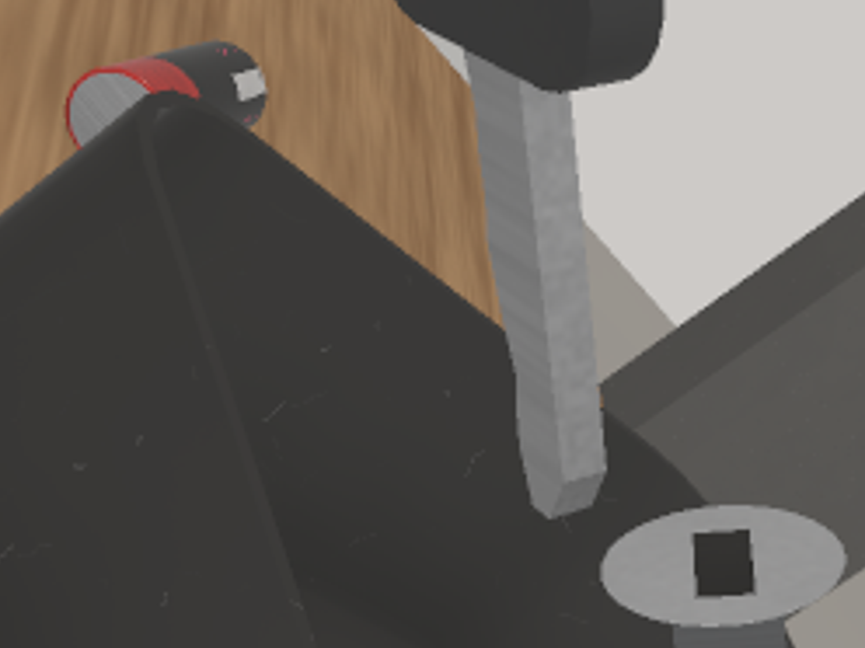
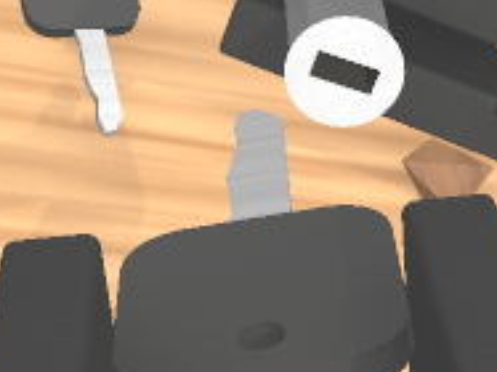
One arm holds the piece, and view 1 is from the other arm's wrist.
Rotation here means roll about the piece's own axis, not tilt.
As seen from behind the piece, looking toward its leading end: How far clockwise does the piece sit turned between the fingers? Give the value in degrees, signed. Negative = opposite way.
-5
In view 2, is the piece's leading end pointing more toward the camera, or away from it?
Away
